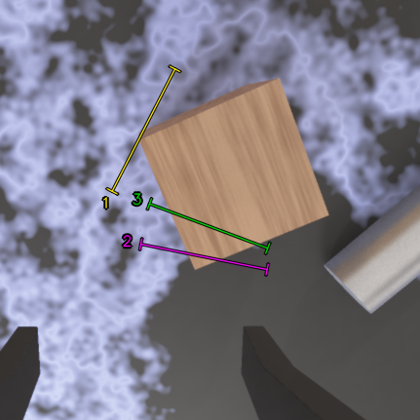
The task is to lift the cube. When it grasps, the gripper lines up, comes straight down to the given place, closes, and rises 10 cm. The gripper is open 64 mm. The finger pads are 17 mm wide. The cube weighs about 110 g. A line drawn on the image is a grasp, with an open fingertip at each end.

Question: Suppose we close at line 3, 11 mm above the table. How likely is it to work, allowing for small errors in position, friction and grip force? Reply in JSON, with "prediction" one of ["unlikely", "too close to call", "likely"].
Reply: {"prediction": "unlikely"}
